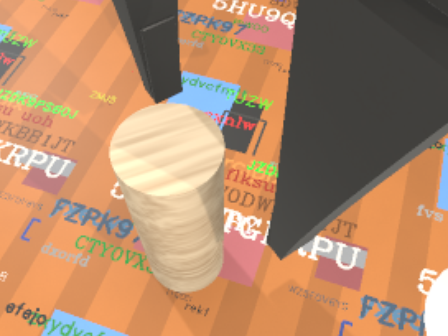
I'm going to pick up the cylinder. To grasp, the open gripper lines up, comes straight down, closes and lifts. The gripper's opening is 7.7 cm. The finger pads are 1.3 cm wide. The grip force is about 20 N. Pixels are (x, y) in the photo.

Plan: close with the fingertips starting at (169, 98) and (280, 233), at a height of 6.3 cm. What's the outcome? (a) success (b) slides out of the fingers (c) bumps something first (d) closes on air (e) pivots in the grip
b
